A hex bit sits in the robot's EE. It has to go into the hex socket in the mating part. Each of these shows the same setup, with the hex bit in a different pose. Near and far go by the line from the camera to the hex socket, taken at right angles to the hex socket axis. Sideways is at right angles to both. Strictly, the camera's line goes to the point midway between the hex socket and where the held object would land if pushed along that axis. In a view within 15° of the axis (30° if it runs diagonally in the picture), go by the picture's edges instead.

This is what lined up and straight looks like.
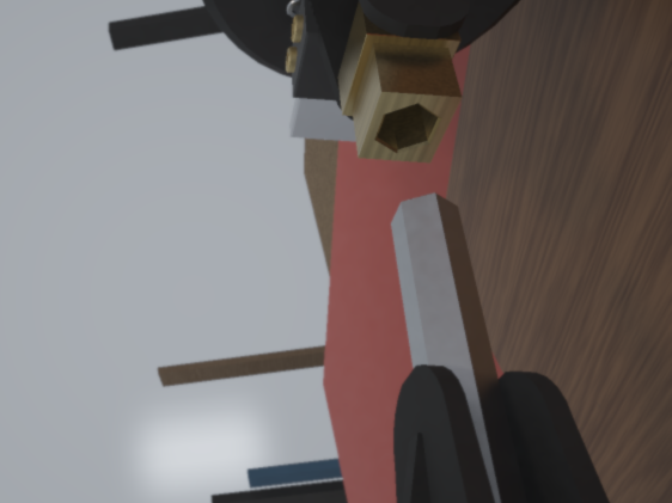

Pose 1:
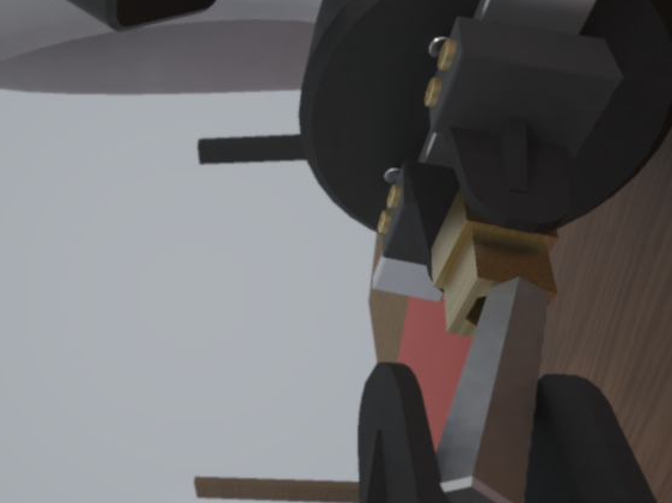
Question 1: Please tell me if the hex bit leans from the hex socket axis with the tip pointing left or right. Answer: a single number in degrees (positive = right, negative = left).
+8

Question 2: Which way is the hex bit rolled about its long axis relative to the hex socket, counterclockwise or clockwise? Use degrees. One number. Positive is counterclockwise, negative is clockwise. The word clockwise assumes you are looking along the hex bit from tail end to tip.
+20

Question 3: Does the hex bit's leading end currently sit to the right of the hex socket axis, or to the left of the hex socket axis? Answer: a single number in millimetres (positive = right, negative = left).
+3

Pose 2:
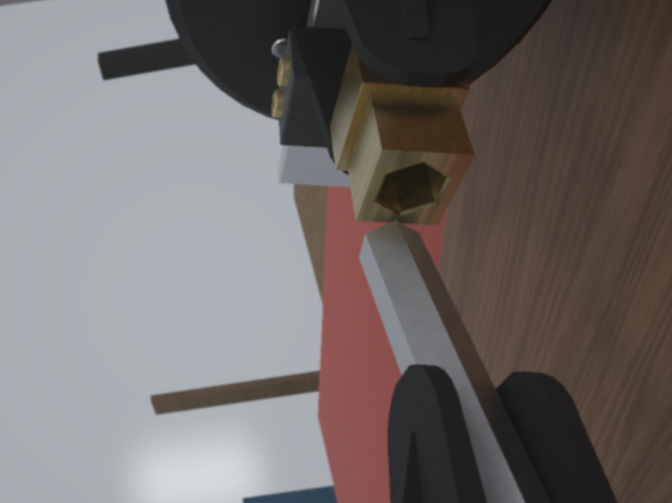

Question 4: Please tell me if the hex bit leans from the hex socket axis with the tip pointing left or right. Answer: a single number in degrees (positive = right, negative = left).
-8

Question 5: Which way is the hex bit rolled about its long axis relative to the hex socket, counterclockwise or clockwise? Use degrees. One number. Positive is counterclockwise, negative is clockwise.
+2

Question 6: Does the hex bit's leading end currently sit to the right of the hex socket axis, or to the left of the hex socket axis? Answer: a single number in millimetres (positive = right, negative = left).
-5

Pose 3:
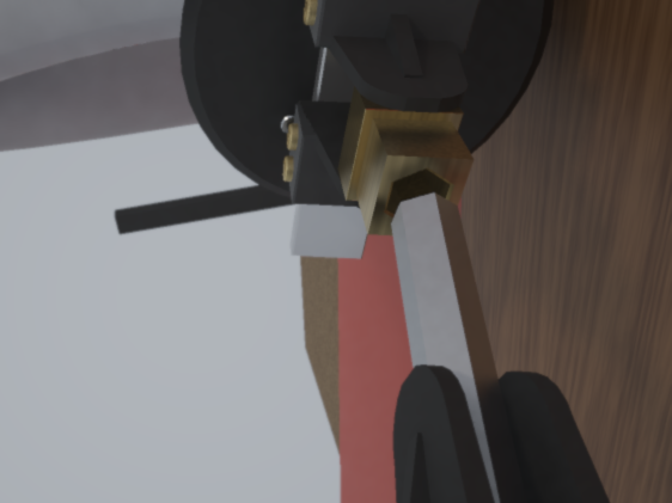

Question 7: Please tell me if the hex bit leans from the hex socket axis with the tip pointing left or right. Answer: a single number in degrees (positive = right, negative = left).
+8

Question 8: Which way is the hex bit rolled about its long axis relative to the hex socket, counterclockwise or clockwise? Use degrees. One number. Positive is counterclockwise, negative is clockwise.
0

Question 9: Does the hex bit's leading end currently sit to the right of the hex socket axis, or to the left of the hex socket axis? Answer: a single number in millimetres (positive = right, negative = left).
0

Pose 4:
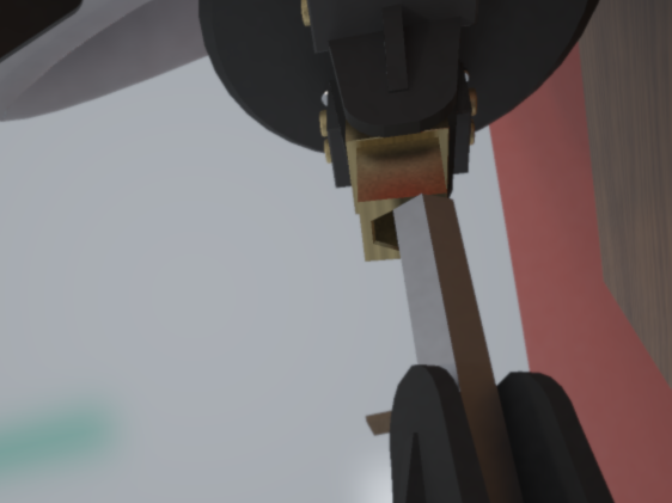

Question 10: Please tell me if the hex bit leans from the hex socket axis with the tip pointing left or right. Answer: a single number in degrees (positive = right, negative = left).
-3

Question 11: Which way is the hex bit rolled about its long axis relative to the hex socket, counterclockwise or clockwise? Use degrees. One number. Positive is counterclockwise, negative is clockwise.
+3

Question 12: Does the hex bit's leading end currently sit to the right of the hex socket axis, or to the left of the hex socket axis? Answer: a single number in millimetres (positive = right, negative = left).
+3

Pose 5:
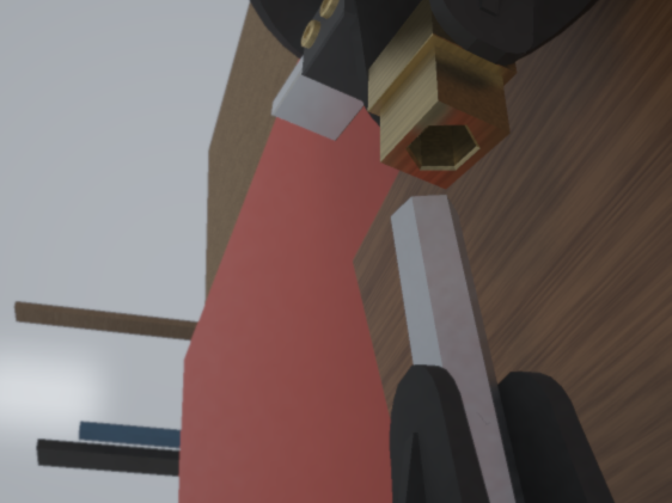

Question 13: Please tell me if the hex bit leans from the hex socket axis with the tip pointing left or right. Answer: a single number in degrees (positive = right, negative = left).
-6

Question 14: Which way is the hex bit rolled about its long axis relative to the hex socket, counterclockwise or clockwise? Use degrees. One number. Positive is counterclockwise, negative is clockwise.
-2

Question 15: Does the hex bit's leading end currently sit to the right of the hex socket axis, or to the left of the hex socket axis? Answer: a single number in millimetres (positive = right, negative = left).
-3

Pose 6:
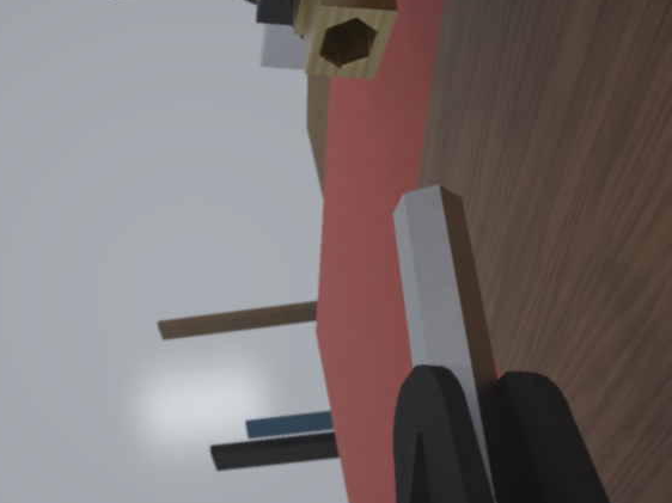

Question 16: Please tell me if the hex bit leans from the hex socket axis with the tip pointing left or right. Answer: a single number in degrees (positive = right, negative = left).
0

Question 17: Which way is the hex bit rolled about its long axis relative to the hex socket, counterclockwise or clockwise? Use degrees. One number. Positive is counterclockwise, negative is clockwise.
0

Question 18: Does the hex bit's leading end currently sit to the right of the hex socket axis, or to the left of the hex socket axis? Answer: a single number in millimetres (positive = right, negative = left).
+9
